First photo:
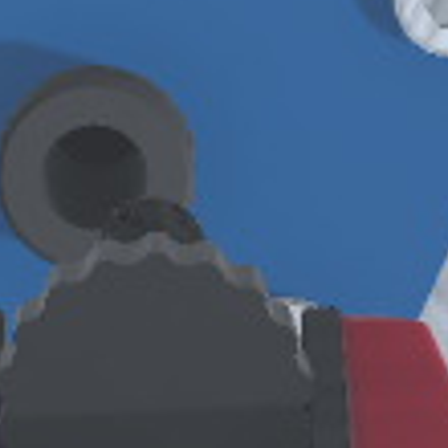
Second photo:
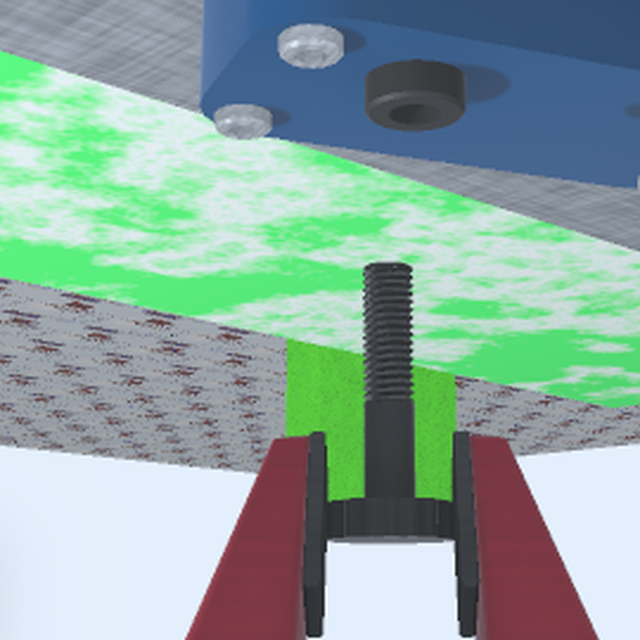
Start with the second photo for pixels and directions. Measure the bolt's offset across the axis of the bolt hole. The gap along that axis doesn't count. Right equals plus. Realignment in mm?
2.9 mm
